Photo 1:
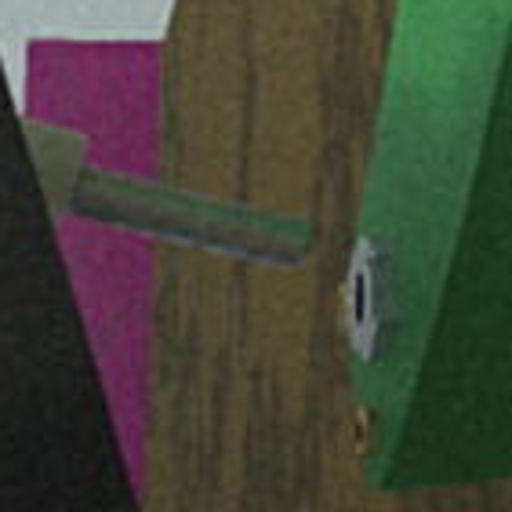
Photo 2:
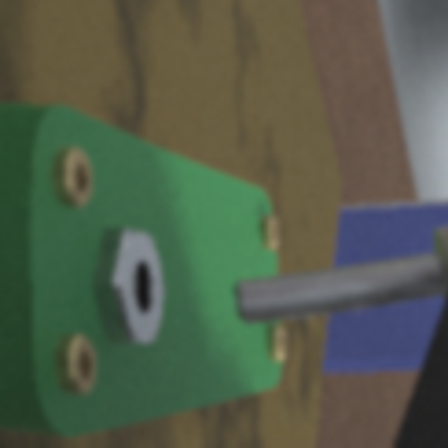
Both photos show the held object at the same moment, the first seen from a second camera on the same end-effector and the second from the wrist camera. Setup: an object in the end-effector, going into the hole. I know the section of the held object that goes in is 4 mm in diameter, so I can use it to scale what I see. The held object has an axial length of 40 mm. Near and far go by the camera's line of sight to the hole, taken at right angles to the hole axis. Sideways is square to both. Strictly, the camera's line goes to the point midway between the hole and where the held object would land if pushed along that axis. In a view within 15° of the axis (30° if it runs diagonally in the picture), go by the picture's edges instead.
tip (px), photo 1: [306, 246]
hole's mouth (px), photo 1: [360, 298]
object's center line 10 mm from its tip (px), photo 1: [175, 215]
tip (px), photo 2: [235, 302]
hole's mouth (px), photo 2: [143, 286]
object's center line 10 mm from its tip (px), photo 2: [352, 287]
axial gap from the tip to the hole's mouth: 0.52 cm
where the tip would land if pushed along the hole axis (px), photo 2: [176, 302]
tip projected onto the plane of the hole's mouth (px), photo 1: [377, 242]
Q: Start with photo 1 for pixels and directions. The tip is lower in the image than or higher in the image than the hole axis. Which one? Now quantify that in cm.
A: 0.44 cm higher
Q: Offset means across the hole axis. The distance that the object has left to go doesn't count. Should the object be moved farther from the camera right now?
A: Yes
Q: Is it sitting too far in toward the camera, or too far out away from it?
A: Too far in toward the camera
